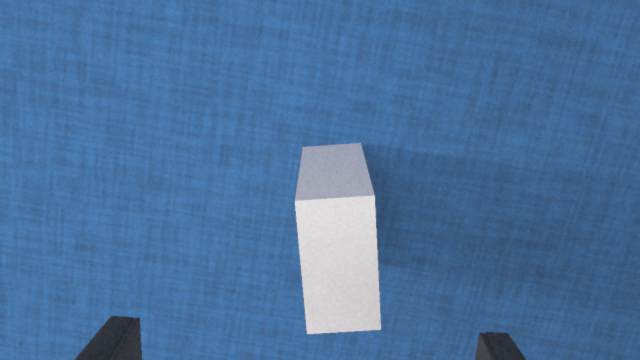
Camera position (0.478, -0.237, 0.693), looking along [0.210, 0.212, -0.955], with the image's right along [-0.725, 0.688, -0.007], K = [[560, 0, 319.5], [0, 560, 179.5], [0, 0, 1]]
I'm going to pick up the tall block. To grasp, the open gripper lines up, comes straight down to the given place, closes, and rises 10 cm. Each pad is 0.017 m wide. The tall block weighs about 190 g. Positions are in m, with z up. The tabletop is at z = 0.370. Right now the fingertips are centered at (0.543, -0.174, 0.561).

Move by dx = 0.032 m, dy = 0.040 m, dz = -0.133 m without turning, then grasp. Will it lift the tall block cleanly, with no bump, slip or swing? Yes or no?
Yes
